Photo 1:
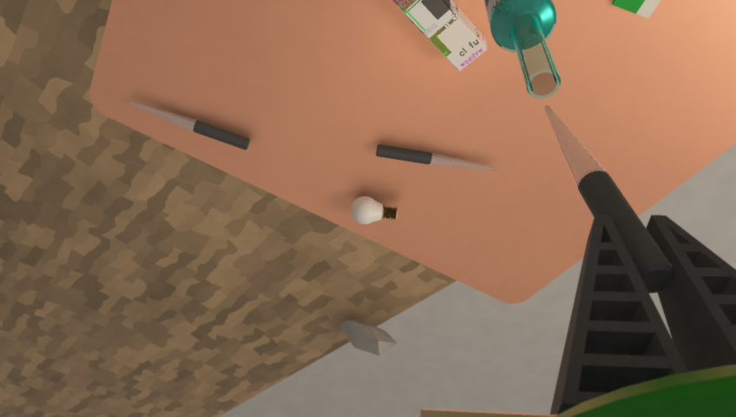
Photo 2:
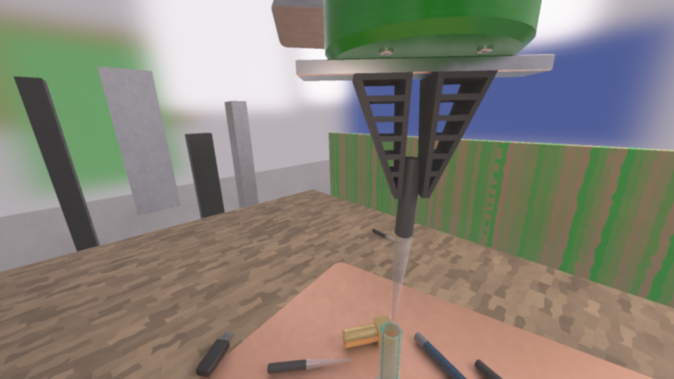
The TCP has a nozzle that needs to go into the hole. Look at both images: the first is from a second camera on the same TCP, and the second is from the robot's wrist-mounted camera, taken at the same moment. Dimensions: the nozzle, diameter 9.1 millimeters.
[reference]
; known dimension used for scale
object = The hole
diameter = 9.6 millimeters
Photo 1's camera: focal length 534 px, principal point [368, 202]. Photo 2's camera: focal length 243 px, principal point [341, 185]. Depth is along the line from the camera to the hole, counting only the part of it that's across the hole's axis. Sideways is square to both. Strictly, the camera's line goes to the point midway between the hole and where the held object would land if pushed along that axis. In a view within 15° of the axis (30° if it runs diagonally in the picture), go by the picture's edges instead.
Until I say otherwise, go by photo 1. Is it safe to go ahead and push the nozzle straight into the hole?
Not yet. Tilt the nozzle's back end 7° left and 4° to the far side, pivoting on its tip. Shift the nozzle 1 mm right and 3 mm to the near side. Then push it straight in.
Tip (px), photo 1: [546, 107]
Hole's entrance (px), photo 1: [543, 84]
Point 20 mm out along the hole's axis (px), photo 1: [553, 113]
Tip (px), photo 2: [393, 320]
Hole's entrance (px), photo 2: [391, 329]
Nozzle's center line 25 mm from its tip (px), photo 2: [398, 278]
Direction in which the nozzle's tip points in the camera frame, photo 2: [-0.07, 0.98, 0.18]
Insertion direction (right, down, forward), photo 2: [0.02, 0.96, 0.28]
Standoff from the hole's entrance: 10 mm
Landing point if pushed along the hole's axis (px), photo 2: [392, 335]
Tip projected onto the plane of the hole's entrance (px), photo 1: [541, 92]

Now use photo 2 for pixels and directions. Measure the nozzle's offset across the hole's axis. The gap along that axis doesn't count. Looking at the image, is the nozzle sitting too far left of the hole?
No

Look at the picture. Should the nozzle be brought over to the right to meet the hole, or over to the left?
left
